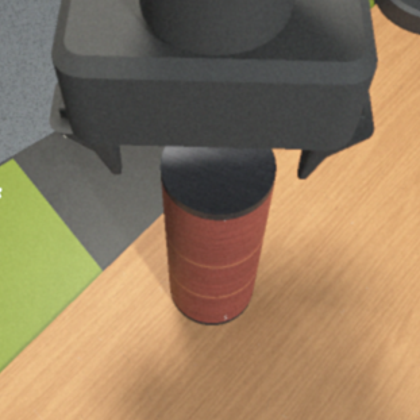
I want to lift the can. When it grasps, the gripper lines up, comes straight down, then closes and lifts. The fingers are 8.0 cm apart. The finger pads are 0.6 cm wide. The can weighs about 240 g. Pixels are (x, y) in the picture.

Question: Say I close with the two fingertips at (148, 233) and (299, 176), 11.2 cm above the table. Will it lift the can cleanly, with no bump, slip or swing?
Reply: Yes
